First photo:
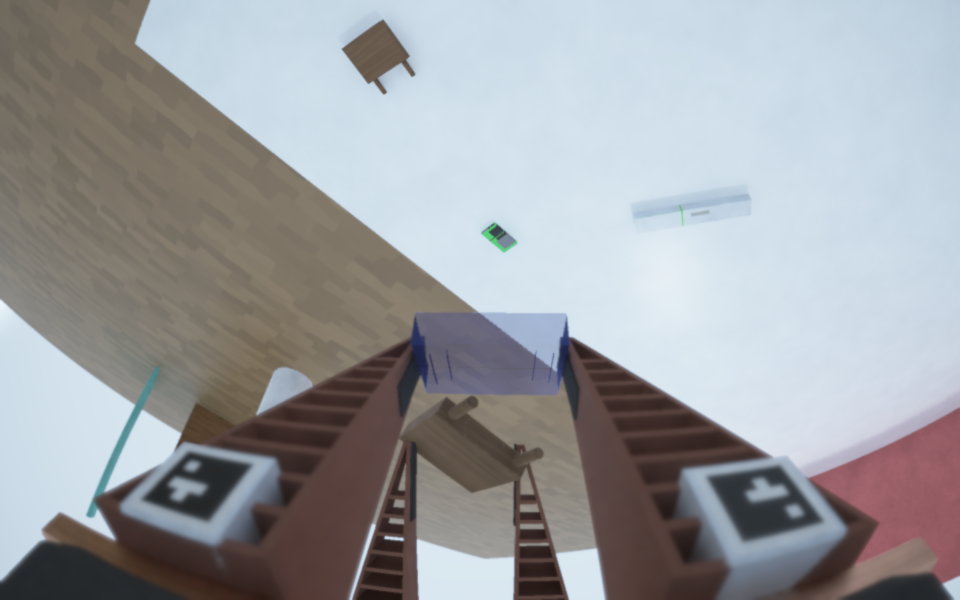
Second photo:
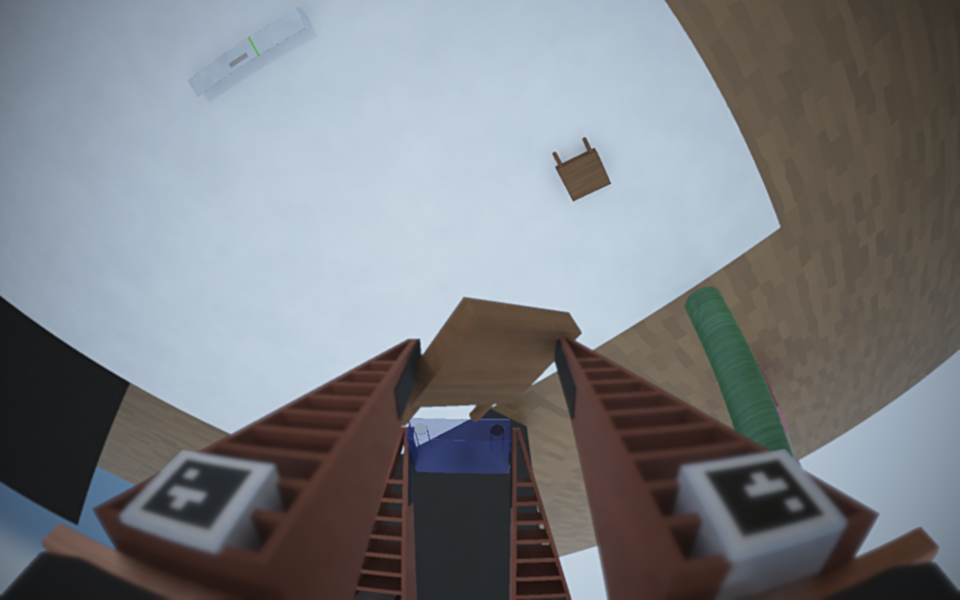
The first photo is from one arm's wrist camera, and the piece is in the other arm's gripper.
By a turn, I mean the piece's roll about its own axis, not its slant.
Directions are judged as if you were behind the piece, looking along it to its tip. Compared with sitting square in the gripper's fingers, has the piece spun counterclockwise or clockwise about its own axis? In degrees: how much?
Counterclockwise, 27.1°

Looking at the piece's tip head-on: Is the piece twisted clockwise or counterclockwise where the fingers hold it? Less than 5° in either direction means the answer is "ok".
Clockwise

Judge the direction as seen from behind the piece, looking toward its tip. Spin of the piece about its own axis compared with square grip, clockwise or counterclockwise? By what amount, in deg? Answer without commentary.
Counterclockwise, 27.1°

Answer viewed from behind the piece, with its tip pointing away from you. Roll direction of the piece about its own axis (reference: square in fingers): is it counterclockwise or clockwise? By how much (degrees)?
Counterclockwise, 27.1°
